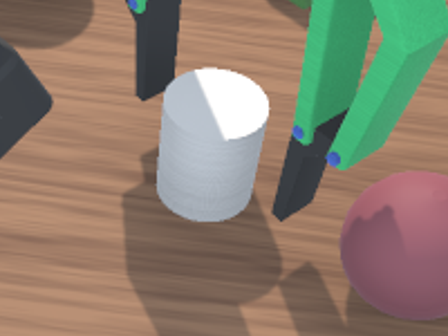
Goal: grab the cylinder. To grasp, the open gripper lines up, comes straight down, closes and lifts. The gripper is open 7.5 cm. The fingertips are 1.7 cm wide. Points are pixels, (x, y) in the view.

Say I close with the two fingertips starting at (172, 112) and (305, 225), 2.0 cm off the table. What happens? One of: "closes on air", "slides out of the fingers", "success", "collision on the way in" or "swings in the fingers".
success
